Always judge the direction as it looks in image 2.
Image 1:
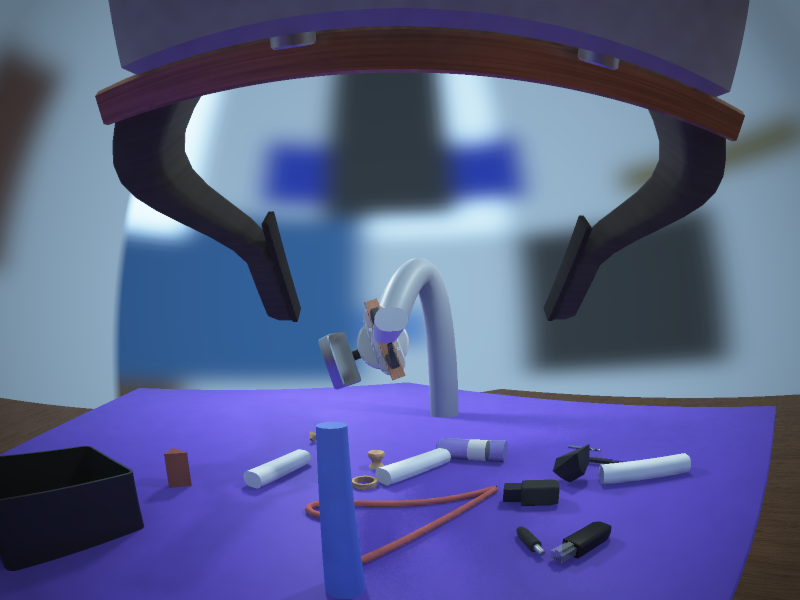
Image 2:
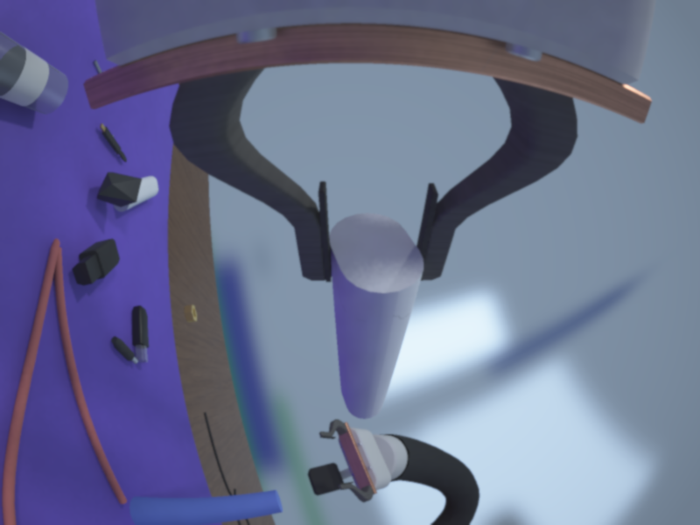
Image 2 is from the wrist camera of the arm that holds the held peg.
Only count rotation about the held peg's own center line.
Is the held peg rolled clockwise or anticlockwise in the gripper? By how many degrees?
18 degrees anticlockwise
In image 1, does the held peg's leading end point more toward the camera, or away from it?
toward
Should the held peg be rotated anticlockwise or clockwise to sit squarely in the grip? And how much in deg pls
18 degrees clockwise
